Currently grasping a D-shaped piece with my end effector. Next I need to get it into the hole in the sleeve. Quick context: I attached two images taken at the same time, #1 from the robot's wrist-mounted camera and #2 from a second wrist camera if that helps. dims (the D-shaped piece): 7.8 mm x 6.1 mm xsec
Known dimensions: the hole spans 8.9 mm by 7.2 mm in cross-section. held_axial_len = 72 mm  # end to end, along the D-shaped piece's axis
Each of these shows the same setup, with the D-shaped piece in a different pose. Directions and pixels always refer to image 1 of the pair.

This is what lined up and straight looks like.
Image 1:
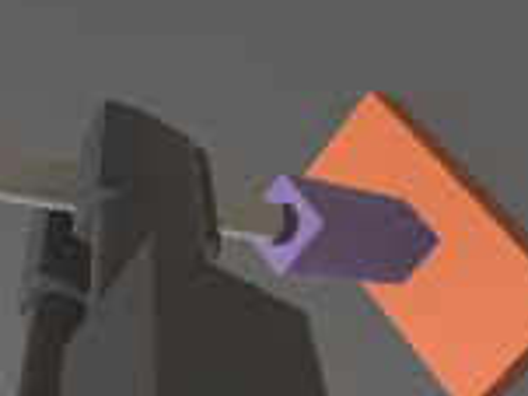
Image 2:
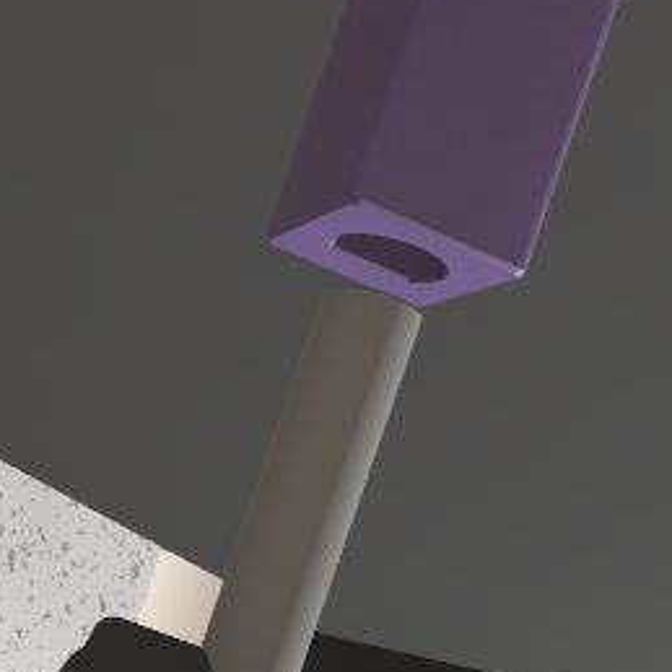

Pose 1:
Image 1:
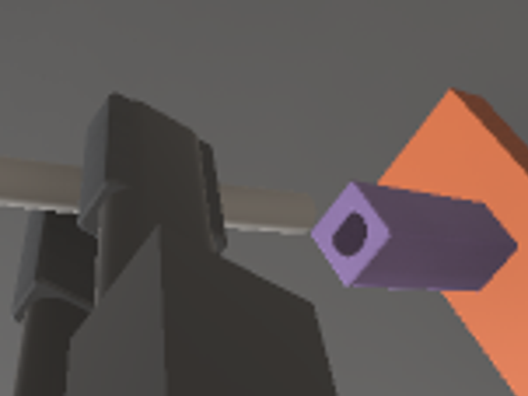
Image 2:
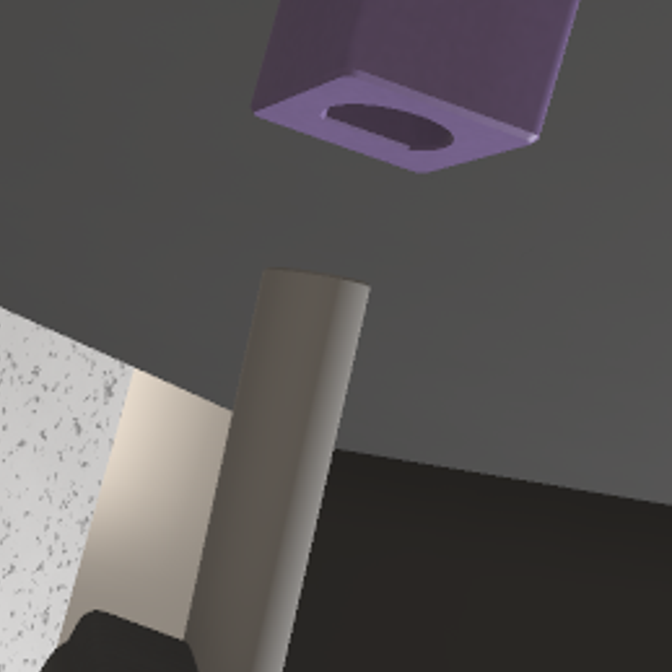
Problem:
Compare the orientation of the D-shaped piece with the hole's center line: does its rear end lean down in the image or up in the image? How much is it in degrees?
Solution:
down, 1.7°
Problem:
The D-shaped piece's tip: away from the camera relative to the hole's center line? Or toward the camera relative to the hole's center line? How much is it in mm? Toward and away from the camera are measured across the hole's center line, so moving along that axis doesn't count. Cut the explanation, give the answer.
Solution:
away, 3.1 mm
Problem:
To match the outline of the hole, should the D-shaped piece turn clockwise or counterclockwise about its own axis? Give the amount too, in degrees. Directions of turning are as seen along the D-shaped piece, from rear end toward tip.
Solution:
clockwise, 1.4°
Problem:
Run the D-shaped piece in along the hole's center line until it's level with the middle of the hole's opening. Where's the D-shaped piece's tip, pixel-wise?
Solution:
(339, 218)

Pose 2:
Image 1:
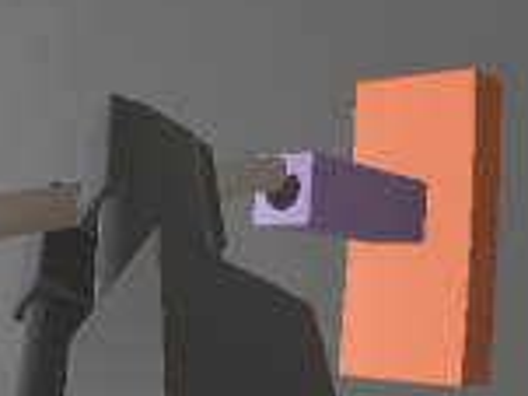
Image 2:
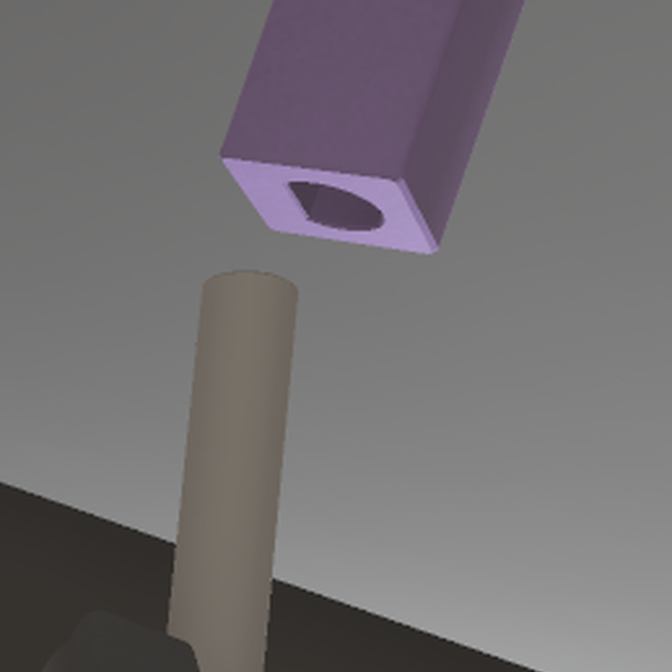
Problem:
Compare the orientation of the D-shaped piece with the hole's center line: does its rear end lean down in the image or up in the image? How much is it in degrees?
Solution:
down, 13.9°
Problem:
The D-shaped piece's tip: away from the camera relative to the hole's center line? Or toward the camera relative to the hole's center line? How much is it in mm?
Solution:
toward, 4.0 mm
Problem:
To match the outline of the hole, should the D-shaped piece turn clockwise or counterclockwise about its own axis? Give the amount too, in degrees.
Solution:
clockwise, 19.1°
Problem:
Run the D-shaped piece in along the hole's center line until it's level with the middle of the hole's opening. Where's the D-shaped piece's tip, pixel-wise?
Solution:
(300, 177)

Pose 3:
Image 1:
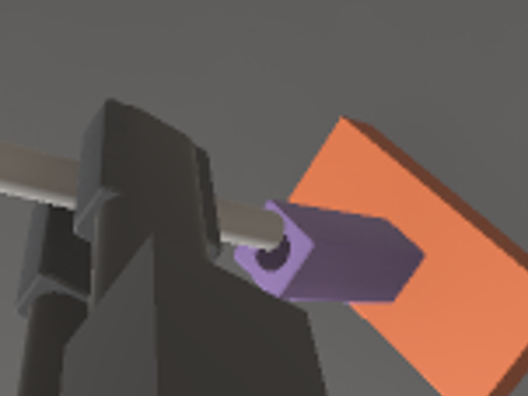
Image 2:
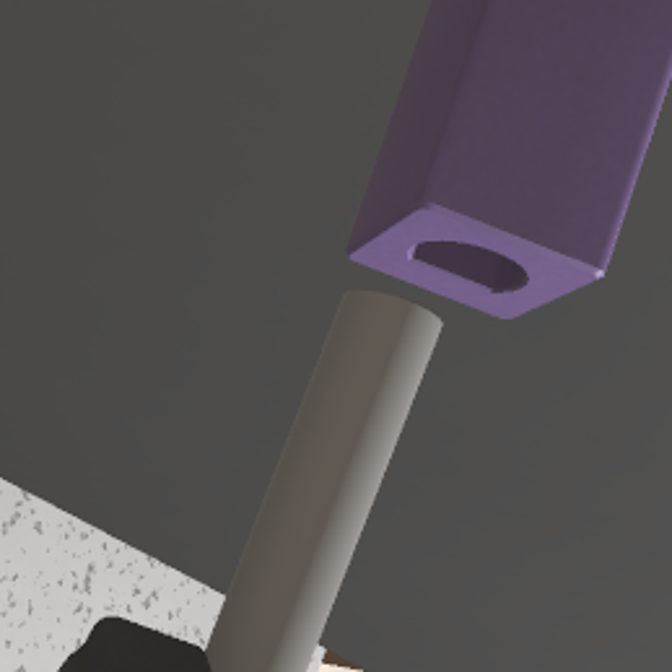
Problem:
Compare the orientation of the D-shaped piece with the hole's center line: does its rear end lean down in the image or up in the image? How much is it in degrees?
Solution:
up, 3.3°
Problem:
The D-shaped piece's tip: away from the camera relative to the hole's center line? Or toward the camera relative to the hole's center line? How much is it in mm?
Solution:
toward, 3.1 mm
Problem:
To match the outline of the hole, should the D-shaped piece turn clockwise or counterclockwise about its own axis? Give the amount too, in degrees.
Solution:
counterclockwise, 6.5°
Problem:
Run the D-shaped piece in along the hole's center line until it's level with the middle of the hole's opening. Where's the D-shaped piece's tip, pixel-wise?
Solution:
(286, 232)

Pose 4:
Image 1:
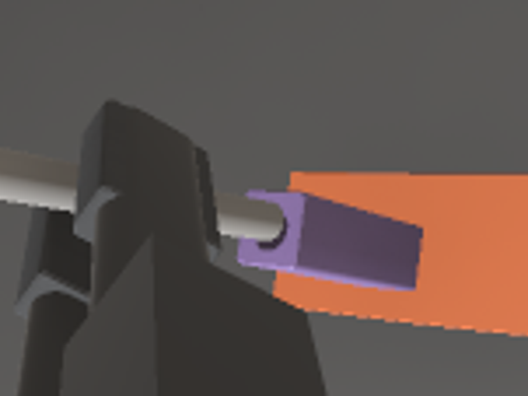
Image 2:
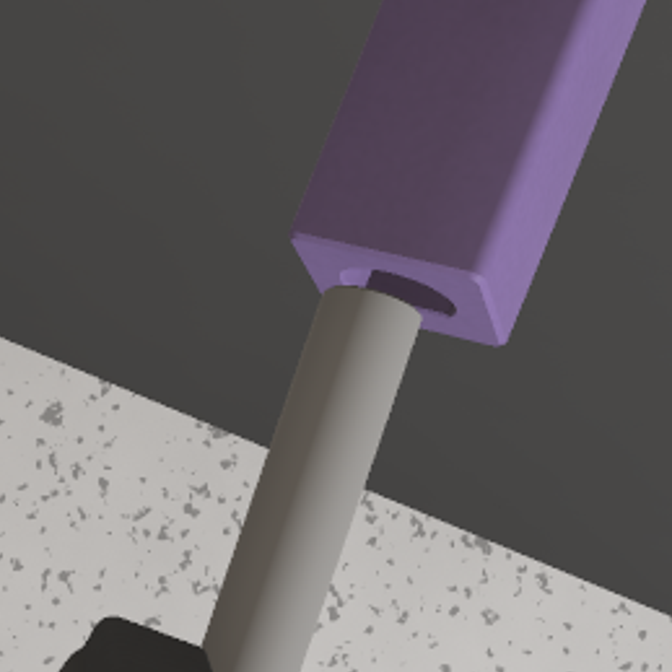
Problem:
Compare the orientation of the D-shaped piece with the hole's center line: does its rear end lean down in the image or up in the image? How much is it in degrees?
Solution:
down, 3.1°
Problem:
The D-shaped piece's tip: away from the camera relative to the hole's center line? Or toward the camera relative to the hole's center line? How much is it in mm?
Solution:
toward, 0.8 mm
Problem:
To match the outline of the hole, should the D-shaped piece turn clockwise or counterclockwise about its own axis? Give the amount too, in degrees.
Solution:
counterclockwise, 18.7°
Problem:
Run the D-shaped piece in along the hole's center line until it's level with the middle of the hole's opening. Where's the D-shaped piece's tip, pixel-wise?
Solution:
(274, 222)

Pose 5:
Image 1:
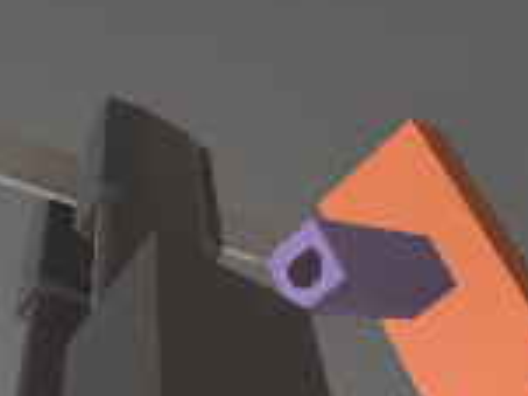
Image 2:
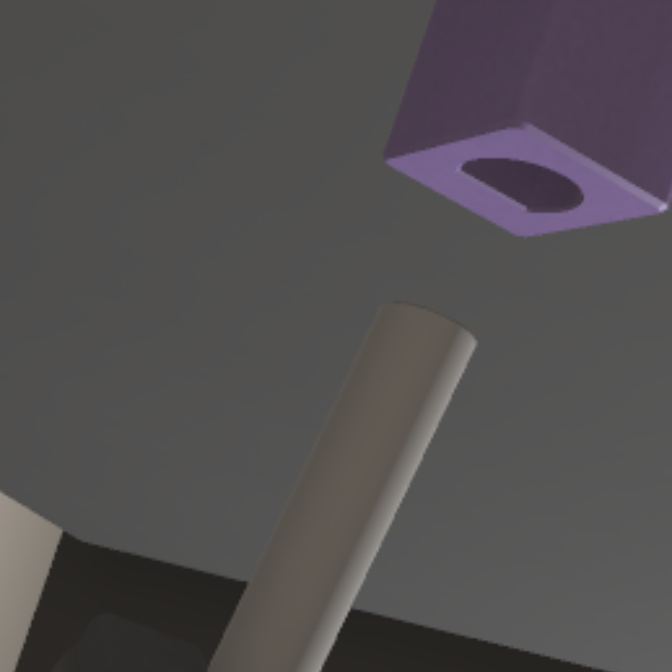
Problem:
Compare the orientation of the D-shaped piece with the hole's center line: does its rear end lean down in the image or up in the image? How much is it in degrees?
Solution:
up, 6.4°
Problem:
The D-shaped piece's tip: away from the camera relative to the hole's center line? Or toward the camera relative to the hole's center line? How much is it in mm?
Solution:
away, 3.2 mm
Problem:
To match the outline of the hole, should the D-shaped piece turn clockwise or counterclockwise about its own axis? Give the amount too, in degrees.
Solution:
counterclockwise, 2.0°
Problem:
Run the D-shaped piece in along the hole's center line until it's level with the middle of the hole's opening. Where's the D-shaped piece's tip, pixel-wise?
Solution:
(294, 247)
